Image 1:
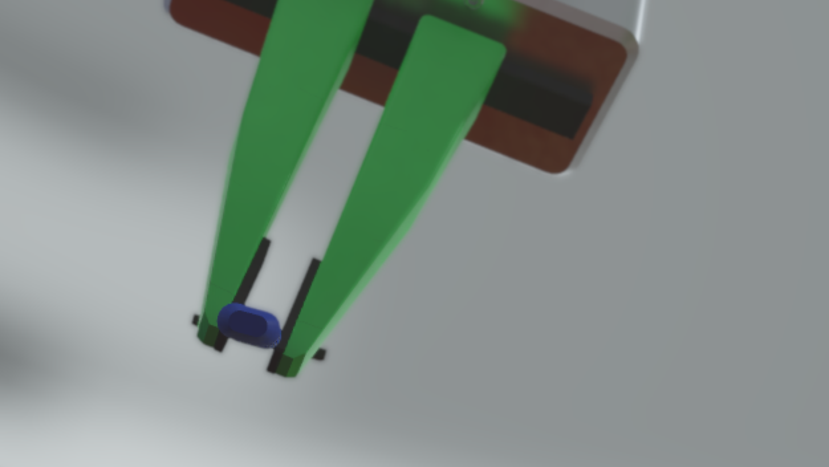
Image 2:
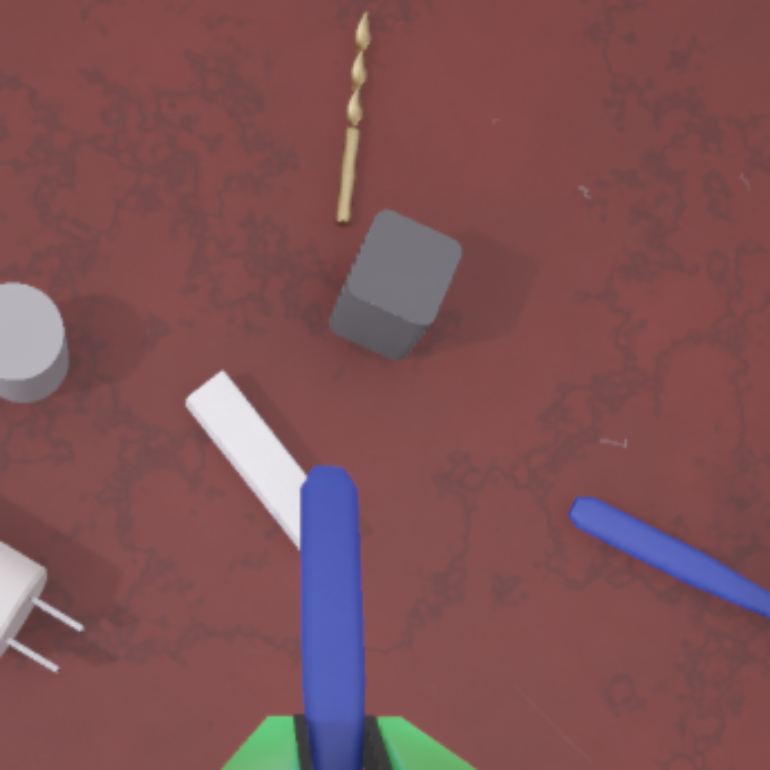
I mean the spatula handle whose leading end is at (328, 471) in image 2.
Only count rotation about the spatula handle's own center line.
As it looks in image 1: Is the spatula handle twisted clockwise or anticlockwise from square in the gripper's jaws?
anticlockwise
